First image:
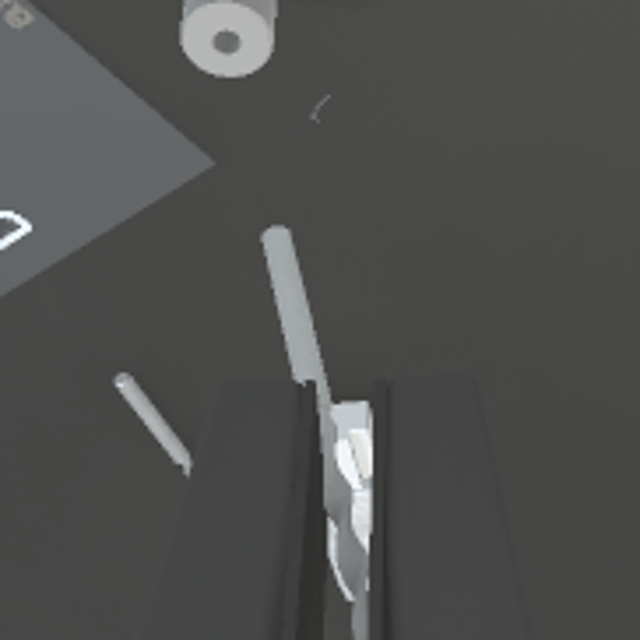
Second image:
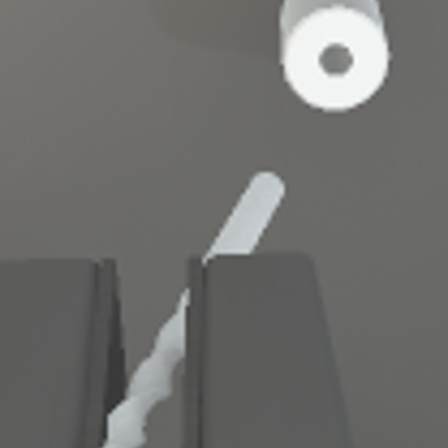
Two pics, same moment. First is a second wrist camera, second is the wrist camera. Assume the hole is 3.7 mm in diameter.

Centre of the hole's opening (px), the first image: (226, 42)
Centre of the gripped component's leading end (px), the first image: (275, 234)
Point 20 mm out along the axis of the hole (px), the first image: (216, 154)
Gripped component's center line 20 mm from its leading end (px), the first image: (308, 370)
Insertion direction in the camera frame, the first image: [0.01, -0.82, 0.57]
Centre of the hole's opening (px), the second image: (336, 60)
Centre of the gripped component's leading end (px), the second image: (267, 187)
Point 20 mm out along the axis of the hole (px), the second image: (344, 115)
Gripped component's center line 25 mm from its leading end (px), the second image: (206, 292)
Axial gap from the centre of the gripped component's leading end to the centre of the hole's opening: 35.1 mm
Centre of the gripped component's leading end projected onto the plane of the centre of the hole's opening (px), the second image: (265, 80)
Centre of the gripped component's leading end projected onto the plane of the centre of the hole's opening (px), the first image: (287, 26)

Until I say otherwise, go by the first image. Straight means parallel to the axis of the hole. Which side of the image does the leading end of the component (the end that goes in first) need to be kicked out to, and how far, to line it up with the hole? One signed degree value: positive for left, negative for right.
-12°

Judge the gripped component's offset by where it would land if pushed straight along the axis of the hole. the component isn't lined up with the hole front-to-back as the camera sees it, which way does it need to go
back, away from the camera

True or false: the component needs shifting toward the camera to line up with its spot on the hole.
False

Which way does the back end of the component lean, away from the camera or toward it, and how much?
Toward the camera, 3 degrees.

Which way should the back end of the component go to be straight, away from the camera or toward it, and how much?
Away from the camera, 3 degrees.

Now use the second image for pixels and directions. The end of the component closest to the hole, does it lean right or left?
It leans right.

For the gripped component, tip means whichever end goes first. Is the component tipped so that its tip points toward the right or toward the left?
Its tip points toward the right.
